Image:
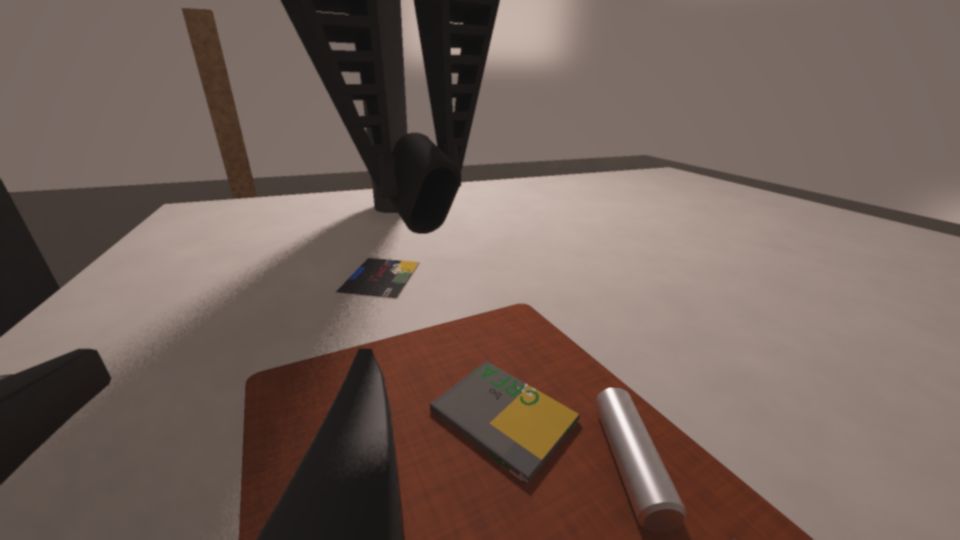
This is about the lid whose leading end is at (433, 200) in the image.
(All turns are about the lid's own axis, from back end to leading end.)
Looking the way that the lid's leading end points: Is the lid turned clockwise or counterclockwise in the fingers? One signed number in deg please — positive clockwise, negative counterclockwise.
-16
